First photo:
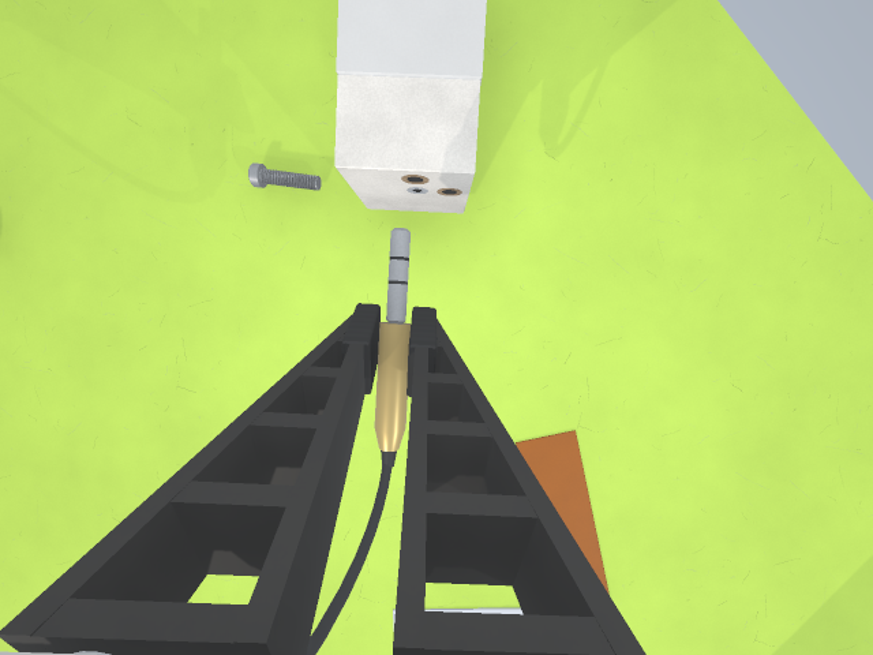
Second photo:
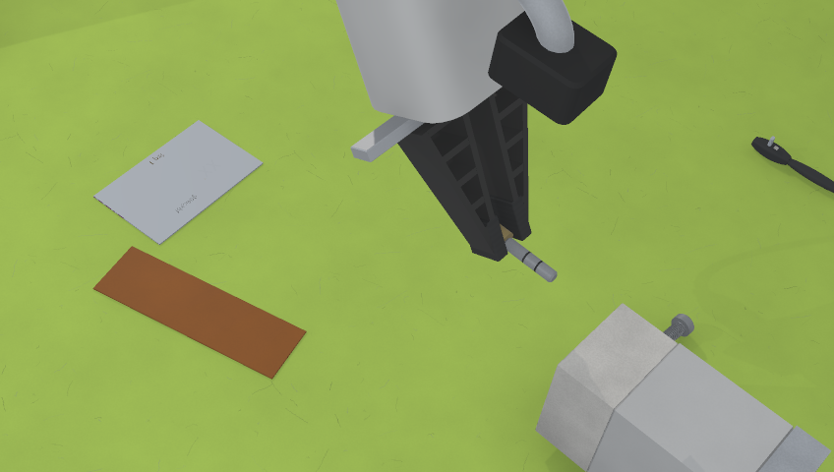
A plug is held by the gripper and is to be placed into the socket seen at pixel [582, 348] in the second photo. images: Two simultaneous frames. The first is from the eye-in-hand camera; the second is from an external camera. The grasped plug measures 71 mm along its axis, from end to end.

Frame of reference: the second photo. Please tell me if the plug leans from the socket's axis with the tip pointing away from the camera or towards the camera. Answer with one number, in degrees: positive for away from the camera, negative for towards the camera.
0
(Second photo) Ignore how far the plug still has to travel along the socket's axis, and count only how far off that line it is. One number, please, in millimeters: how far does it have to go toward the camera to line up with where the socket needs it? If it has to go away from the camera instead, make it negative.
-23.9 mm
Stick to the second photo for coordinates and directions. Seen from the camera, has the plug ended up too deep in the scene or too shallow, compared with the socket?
Too shallow
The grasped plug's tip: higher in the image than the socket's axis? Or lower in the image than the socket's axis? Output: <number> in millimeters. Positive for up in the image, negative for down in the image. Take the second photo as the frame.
18.8
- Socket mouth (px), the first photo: [415, 179]
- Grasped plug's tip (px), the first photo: [400, 229]
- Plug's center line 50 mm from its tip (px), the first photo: [392, 384]
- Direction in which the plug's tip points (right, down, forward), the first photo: [0.06, -1.00, -0.06]
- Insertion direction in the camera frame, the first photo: [0.05, -1.00, -0.06]
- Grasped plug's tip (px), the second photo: [554, 278]
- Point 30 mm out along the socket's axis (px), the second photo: [534, 311]
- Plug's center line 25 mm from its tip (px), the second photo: [514, 247]
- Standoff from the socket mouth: 25.6 mm
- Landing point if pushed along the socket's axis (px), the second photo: [597, 310]
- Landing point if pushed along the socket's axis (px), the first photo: [404, 146]
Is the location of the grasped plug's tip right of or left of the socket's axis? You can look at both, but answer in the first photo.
Left
